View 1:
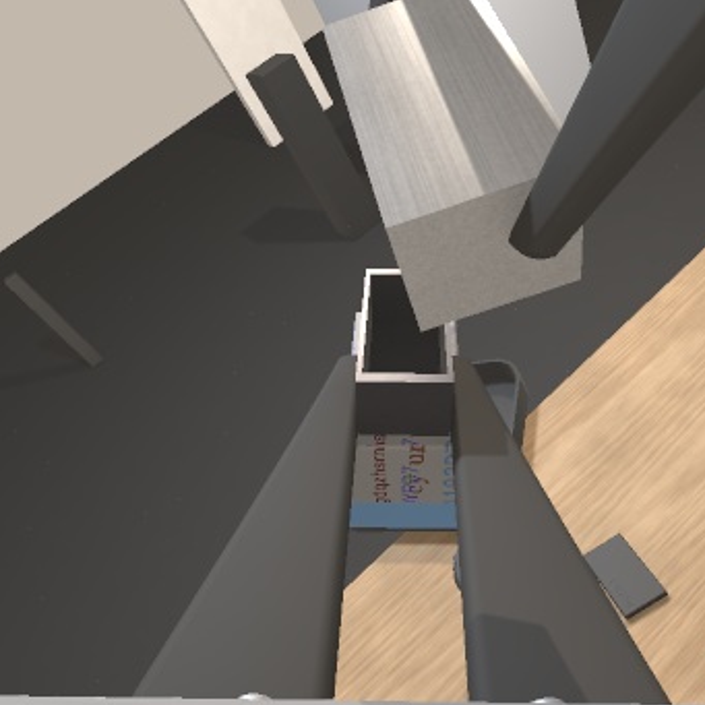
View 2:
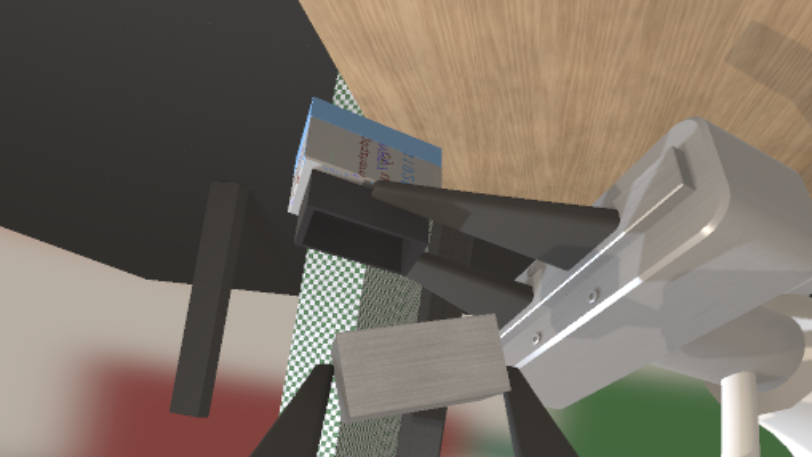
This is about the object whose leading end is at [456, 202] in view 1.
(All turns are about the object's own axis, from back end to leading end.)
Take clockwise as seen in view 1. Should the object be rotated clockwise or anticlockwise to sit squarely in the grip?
anticlockwise
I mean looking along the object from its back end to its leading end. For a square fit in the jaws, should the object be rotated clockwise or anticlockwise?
anticlockwise
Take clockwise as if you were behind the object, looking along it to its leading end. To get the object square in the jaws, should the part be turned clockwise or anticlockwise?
anticlockwise
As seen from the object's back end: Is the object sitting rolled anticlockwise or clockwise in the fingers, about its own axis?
clockwise
